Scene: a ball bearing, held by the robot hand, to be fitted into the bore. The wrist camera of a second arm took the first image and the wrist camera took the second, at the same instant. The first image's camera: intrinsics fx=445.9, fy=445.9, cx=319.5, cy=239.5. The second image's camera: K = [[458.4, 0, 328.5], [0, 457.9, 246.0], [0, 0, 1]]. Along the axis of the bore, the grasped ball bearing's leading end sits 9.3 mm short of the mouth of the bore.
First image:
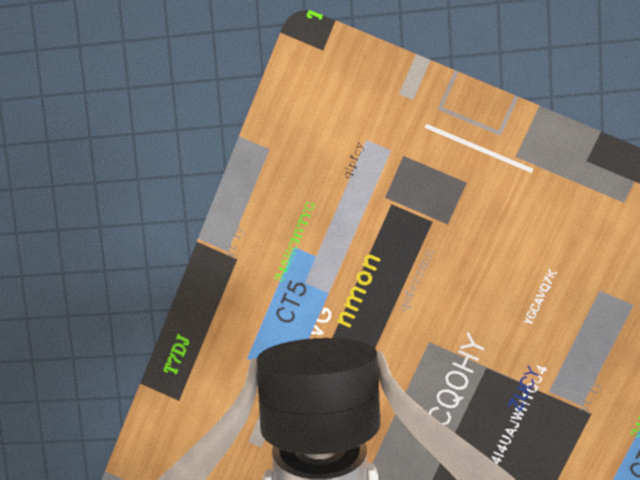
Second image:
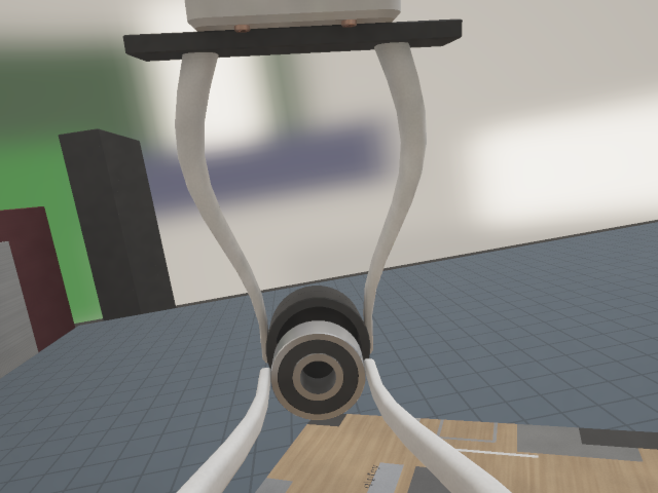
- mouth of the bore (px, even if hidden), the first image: [320, 423]
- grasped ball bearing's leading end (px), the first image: [319, 448]
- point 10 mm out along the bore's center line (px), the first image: [321, 453]
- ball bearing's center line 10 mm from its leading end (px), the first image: [319, 474]
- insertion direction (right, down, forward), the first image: [-0.05, -1.00, -0.04]
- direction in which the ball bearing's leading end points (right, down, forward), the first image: [-0.01, -0.99, -0.14]
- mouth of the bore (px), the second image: [318, 348]
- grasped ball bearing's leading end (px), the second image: [317, 362]
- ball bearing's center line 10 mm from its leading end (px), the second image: [318, 376]
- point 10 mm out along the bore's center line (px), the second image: [319, 357]
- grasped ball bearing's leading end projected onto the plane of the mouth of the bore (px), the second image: [317, 354]
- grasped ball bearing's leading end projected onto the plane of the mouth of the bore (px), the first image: [318, 421]
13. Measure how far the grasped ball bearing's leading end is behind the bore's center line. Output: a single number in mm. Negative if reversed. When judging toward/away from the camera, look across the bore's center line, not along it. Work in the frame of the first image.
2.1
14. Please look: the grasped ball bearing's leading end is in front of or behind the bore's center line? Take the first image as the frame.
behind
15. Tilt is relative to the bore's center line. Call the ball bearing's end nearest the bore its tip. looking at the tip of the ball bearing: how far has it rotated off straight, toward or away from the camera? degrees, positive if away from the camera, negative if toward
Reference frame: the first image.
-5.6°
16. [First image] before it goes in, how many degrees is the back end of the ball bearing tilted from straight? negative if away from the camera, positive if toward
-5.6°
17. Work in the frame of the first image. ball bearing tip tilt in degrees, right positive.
2.1
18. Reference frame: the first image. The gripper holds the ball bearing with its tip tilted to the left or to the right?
The tip is tilted to the right.
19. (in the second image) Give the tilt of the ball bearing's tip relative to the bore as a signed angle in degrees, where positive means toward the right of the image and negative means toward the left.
+2.3°
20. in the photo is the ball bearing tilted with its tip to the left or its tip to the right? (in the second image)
right
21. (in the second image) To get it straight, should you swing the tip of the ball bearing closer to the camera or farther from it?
farther
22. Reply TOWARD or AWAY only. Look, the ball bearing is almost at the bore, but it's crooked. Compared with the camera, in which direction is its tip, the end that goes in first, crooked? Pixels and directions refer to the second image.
TOWARD
